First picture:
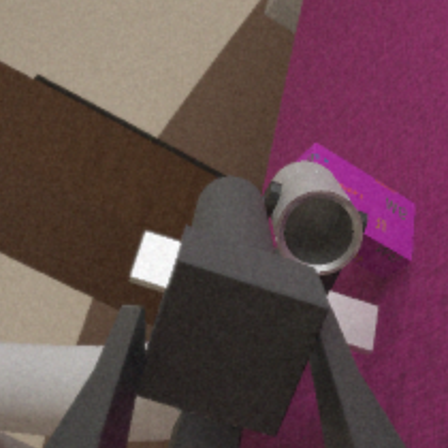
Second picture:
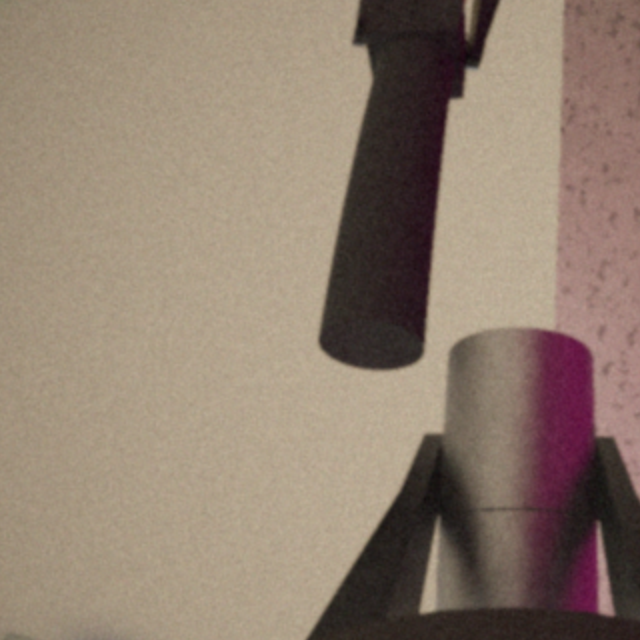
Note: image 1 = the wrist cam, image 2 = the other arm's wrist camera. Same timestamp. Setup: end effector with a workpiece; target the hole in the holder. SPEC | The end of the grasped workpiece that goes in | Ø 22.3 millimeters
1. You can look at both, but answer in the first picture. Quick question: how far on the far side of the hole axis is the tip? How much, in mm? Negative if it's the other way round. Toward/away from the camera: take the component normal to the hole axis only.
-15.1
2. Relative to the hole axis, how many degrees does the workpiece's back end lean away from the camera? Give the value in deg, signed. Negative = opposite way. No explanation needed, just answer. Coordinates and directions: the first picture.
-2
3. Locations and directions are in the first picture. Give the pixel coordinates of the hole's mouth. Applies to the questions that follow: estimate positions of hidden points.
(319, 233)
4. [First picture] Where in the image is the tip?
(230, 210)
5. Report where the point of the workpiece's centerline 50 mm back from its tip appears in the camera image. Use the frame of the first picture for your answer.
(230, 251)
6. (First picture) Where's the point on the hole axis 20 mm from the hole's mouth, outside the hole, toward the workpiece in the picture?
(327, 252)
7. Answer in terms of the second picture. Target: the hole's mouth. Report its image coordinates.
(520, 360)
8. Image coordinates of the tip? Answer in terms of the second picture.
(371, 347)
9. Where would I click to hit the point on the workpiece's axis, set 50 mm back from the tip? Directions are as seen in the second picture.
(396, 167)
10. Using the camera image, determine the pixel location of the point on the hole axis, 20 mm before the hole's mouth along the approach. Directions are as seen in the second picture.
(522, 276)
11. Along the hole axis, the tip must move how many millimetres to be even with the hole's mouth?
1.8 mm
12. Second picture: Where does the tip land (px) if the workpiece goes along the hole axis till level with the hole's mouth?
(370, 355)
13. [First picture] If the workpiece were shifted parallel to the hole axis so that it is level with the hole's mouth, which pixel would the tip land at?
(230, 208)
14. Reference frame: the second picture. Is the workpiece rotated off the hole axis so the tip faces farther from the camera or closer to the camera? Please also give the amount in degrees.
Closer, 2 degrees
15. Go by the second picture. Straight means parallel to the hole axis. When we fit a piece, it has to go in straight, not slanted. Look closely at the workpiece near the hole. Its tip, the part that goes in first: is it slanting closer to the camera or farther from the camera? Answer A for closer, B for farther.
A
